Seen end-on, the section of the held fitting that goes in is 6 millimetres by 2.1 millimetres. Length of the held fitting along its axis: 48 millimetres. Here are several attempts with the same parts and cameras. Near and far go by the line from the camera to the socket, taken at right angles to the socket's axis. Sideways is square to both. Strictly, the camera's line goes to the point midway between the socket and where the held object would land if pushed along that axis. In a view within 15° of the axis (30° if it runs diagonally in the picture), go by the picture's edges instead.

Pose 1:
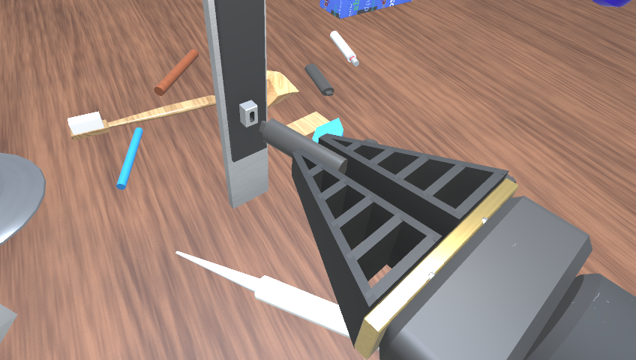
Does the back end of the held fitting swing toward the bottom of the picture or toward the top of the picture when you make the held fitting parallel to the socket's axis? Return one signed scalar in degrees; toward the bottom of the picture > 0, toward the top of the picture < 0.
+11

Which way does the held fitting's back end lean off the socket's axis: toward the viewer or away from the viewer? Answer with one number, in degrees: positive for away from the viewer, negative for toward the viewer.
+5

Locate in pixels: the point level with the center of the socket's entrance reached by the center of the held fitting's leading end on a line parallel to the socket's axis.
(248, 113)

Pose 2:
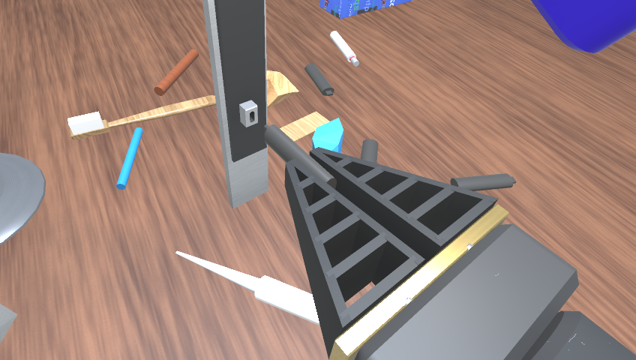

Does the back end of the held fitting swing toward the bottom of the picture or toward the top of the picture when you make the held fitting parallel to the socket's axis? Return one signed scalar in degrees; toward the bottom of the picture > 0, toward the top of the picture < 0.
0

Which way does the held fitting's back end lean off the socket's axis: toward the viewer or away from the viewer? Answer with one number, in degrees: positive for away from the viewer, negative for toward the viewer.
0

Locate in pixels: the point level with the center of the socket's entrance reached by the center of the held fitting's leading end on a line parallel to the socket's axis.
(252, 116)

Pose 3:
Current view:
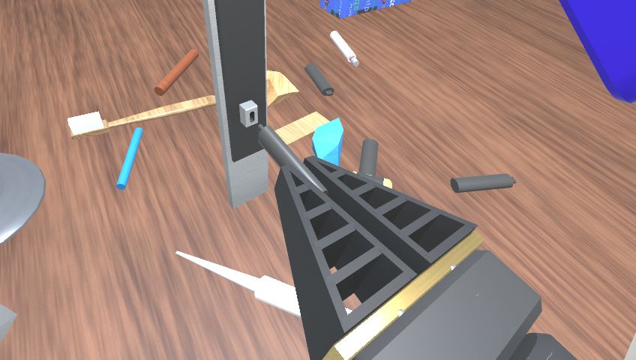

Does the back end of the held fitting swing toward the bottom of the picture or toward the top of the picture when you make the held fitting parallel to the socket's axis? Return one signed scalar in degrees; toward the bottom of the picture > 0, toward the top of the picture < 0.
-5

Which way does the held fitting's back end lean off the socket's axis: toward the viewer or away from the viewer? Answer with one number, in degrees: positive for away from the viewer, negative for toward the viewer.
+8

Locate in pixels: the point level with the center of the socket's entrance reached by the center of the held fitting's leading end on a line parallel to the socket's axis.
(246, 115)

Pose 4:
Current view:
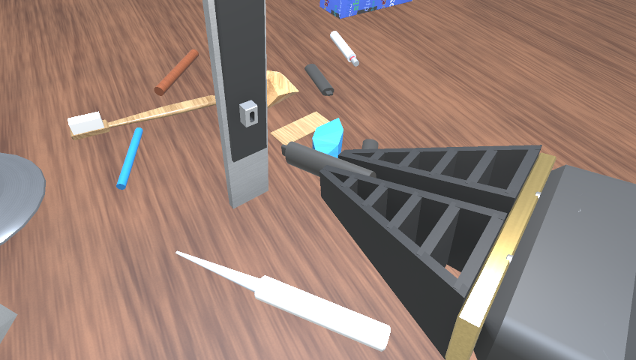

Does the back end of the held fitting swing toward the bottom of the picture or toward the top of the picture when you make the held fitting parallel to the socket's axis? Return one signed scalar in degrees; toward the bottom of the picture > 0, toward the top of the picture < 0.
+17

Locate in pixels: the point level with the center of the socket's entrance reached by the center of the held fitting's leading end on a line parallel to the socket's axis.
(251, 120)

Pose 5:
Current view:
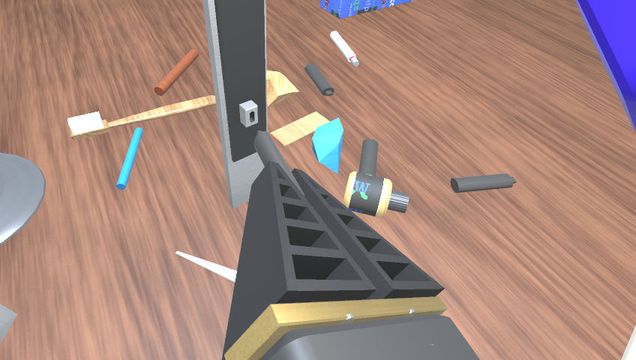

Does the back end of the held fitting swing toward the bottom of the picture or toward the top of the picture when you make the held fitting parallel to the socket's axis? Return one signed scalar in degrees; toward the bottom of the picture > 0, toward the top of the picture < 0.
-12

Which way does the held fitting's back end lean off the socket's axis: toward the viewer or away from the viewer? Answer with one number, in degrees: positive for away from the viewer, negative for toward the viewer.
-9

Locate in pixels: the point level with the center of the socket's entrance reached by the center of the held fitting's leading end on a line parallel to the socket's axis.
(245, 122)

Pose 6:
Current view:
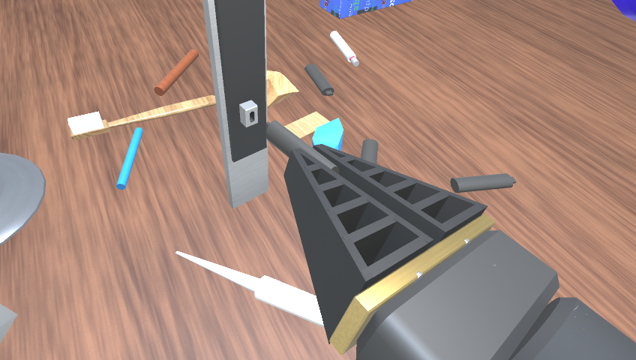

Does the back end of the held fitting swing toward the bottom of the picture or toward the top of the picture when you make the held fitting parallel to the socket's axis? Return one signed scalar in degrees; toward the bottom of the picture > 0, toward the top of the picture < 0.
+3

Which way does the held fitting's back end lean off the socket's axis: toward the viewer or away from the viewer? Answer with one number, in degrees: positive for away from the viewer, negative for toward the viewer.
-2

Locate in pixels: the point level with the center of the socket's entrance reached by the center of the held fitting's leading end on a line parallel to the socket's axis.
(257, 117)

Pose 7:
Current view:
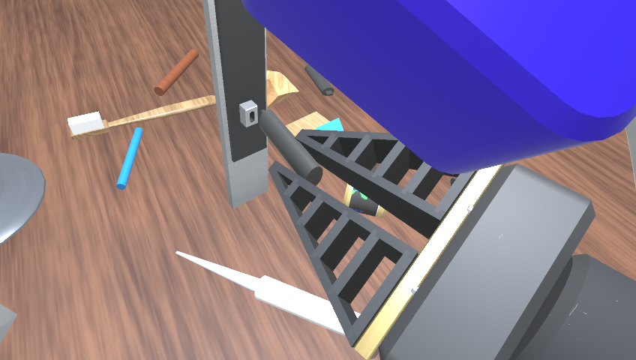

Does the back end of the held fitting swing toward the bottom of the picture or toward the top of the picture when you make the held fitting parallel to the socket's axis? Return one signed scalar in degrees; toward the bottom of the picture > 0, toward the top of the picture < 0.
-6

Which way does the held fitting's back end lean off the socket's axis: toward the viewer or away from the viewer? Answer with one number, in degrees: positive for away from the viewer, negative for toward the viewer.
-4

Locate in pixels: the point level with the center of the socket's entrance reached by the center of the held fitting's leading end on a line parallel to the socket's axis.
(253, 106)

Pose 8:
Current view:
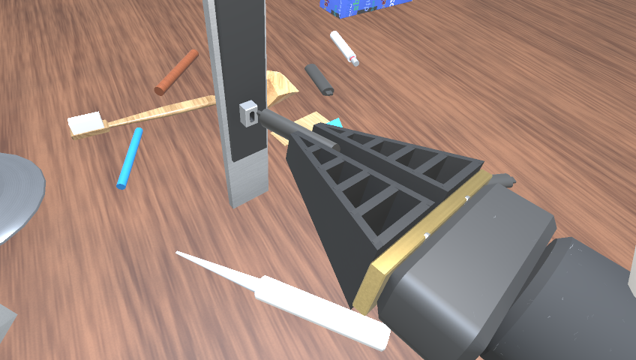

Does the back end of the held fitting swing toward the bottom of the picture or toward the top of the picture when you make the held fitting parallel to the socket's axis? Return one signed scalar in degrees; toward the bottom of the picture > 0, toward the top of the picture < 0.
+12

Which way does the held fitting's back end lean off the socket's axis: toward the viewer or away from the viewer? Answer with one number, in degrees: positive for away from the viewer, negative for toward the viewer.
+4

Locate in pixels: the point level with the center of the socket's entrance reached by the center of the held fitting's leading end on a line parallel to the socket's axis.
(258, 113)
